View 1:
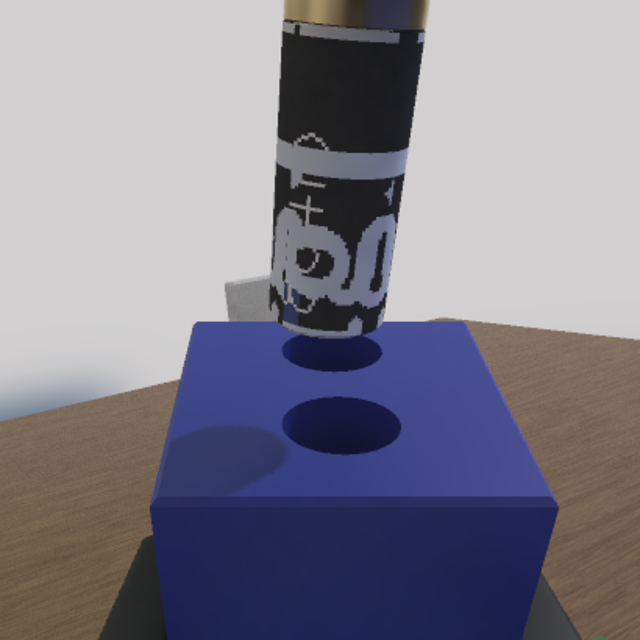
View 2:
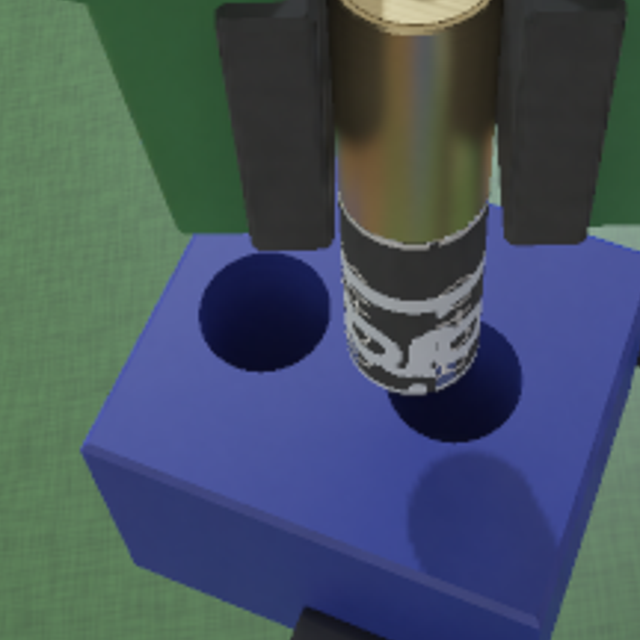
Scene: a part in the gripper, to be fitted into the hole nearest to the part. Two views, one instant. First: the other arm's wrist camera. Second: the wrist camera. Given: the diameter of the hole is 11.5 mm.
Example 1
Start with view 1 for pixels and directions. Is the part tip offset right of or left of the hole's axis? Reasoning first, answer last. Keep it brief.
Tip at (325, 318), hole at (341, 423)
Gap along the axis ≈ 9.3 mm
Pushed straight in, it lands at (322, 409)
Its miss has a component of 19.8 px left
Scale that way ≈ 10.22 px/mm
Offset = 19.8 / 10.22 = 1.9 mm
So: left
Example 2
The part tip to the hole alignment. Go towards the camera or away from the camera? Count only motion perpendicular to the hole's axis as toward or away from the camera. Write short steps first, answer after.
View 1: tip at (325, 318), hole at (341, 423)
View 2: tip at (412, 335), hole at (453, 377)
Let g be the gap along the axis, d the offset away from view 1's camera, and s the offset to the right in view 1
s ≈ -1.9 mm
In view 1 it looks 9.4 mm out along the axis: 0.88 g + 0.48 d + 0.01 s = 9.4
In view 2 it looks -3.3 mm across the axis (right is positive): -0.92 d + 0.39 s = -3.3
Solving: g = 9.2 mm, d = 2.8 mm
So: towards
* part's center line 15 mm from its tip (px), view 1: (343, 131)
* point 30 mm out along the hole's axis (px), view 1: (362, 46)
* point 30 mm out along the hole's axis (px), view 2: (457, 195)
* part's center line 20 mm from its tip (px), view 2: (413, 194)
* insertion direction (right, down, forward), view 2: [0.04, 0.60, 0.80]
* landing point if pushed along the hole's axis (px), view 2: (414, 383)
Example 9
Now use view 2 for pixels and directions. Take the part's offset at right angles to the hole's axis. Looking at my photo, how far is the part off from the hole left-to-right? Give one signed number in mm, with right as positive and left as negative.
-3.3 mm
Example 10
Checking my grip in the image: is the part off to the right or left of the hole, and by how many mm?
Left, 3.3 mm
